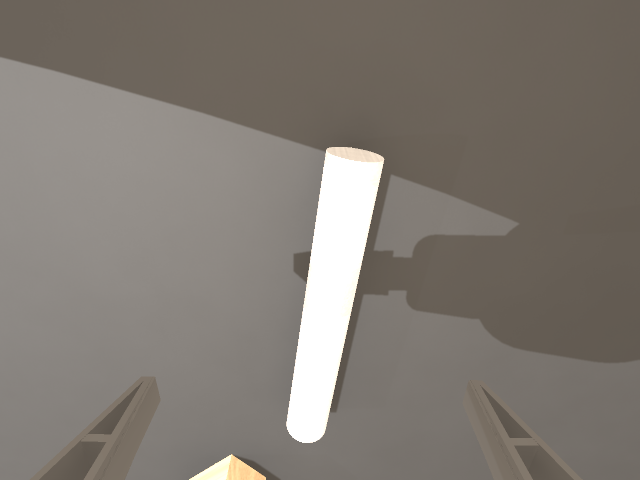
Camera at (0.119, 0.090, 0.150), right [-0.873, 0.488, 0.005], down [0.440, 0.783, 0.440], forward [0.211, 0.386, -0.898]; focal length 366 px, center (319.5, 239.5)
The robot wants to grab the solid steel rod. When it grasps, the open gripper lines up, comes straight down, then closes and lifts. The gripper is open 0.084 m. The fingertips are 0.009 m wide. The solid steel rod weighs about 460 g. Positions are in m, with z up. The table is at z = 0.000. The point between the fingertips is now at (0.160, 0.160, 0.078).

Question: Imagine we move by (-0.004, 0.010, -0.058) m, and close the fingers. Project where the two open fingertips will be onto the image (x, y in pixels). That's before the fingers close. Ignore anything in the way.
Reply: (235, 289) and (433, 292)

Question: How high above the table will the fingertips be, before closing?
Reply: 0.020 m

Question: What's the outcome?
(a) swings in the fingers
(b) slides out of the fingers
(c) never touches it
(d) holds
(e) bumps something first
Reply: b
